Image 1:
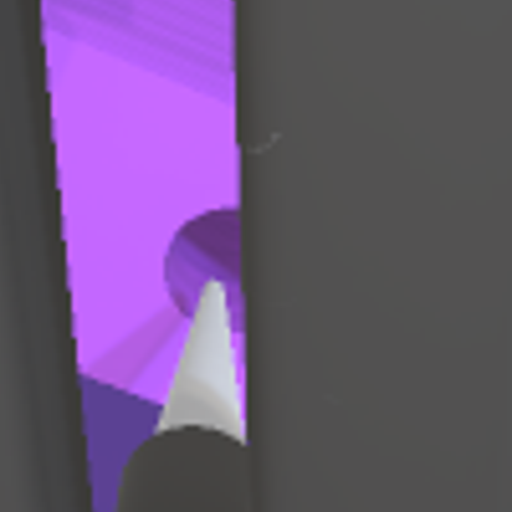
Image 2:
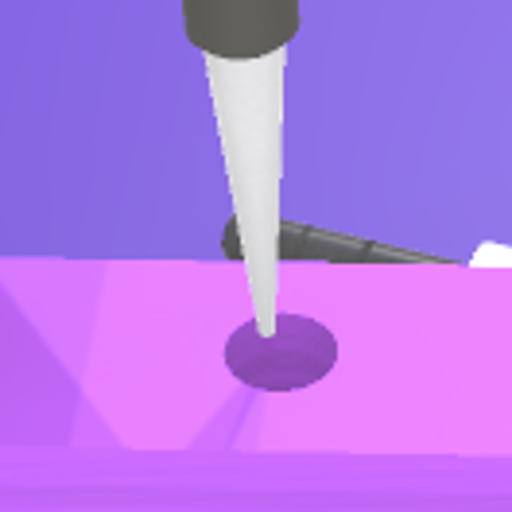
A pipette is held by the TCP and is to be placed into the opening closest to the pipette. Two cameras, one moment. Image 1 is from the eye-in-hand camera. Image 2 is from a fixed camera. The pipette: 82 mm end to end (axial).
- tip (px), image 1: [214, 289]
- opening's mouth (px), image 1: [231, 271]
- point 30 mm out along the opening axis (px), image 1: [217, 478]
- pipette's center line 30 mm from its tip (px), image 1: [197, 471]
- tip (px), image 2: [267, 331]
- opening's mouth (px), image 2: [280, 351]
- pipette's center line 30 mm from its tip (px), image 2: [244, 56]
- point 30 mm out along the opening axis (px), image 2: [267, 93]
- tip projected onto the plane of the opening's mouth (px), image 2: [268, 355]
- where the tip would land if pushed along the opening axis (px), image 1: [215, 271]
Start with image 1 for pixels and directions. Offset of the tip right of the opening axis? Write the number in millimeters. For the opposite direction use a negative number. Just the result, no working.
-1.2
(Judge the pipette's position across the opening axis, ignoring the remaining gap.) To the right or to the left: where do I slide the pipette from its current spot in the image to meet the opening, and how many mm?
To the right, 1.2 mm
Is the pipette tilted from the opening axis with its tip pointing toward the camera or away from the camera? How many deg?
away, 4°
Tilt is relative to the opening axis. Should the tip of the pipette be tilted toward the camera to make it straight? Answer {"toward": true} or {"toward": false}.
{"toward": true}
